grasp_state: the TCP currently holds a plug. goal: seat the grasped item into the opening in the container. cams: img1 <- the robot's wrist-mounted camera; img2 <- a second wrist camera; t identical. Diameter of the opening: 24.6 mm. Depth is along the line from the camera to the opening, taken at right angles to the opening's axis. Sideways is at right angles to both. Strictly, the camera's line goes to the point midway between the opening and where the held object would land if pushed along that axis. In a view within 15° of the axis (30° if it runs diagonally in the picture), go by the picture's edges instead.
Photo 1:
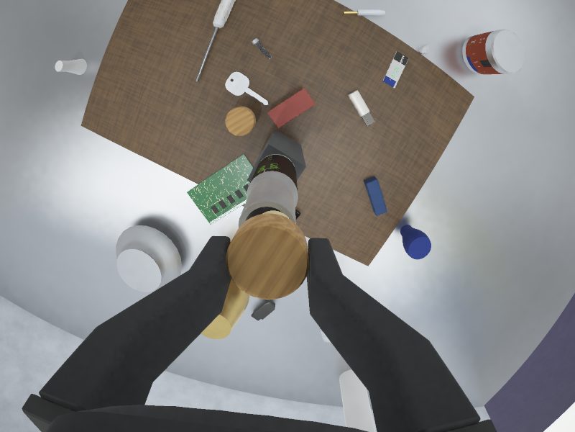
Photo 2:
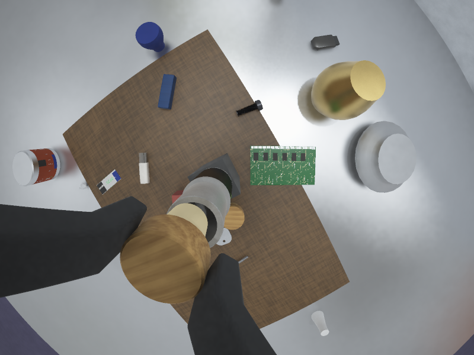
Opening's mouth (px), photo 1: [267, 228]
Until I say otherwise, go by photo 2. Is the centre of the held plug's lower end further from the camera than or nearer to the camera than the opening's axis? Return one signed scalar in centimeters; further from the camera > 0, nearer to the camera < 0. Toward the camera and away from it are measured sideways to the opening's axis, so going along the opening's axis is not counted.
-0.03
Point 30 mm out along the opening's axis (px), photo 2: [182, 248]
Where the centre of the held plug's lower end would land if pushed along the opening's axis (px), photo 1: [273, 228]
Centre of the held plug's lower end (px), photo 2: [187, 221]
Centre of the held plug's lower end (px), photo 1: [273, 229]
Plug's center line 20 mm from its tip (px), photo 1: [271, 242]
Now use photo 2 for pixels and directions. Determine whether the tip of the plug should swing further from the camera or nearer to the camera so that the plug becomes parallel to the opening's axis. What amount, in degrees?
7° further
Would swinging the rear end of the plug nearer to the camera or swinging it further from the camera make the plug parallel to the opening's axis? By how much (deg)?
7° nearer
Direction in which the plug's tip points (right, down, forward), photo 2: [0.06, -0.25, 0.97]
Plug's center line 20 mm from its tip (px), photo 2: [177, 240]
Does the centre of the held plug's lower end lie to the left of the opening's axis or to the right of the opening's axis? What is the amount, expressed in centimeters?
0.35 cm left
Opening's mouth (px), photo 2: [194, 224]
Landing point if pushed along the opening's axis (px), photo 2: [188, 221]
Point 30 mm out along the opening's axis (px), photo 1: [262, 255]
